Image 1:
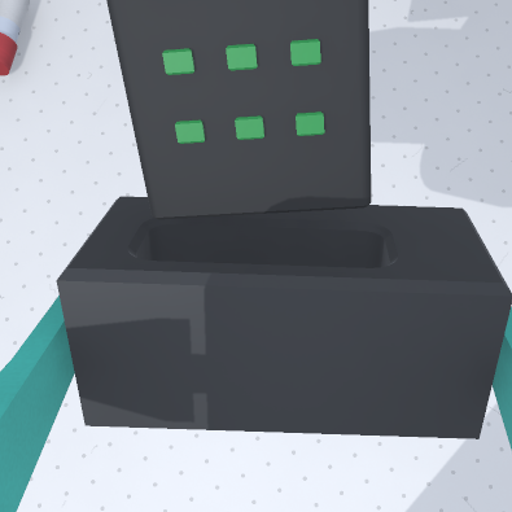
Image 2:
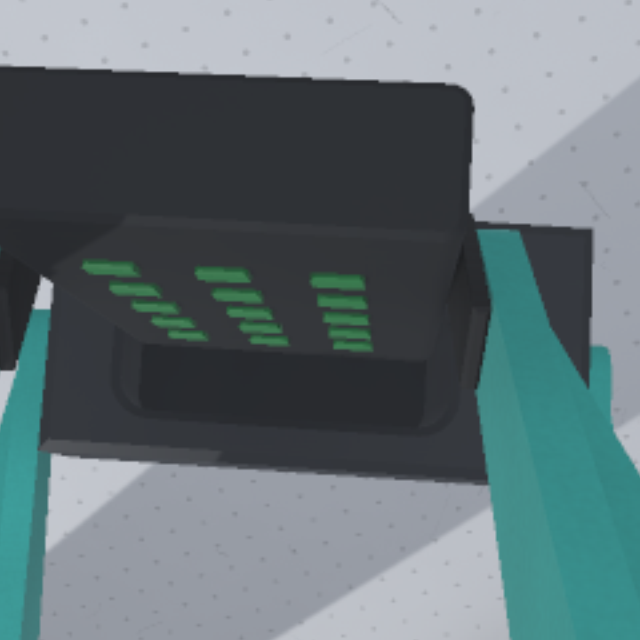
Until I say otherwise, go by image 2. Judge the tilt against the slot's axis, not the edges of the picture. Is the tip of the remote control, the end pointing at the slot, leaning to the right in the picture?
Yes
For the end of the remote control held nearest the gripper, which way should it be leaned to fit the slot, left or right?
right
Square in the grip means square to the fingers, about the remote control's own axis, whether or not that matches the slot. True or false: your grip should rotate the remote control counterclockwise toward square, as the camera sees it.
True
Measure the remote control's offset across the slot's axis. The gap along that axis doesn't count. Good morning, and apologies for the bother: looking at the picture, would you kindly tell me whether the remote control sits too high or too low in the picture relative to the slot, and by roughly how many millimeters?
Too high, by 6 mm
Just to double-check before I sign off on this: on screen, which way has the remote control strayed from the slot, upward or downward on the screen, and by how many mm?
Upward, 6 mm
